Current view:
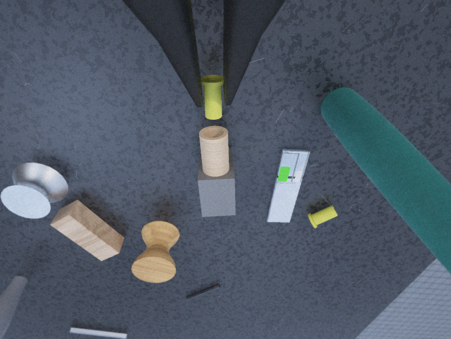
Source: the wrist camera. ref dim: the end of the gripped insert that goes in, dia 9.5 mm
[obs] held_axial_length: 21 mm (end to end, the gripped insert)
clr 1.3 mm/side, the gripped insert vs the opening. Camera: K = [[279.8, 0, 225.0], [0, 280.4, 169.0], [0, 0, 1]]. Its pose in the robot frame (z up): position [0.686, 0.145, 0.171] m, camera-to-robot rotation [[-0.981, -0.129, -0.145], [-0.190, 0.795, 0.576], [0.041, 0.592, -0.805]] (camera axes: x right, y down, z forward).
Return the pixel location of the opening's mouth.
[213, 132]

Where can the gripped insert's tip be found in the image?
[213, 115]

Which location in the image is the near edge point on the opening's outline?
[213, 137]

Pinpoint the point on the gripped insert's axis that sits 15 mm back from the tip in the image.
[212, 90]

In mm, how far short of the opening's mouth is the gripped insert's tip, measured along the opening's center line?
10.5 mm

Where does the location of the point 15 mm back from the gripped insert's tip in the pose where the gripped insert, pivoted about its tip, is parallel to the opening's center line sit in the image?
[211, 90]

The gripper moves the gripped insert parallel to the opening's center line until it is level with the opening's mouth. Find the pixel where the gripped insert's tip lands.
[214, 132]

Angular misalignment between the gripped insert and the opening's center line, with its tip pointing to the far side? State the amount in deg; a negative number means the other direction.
0

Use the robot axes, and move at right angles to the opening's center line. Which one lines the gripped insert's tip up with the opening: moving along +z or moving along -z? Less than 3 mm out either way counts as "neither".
neither

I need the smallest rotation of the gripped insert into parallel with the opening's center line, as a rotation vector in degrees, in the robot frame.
[0, 0, 1]

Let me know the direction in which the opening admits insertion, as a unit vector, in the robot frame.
[-0.23, 0.97, 0.00]
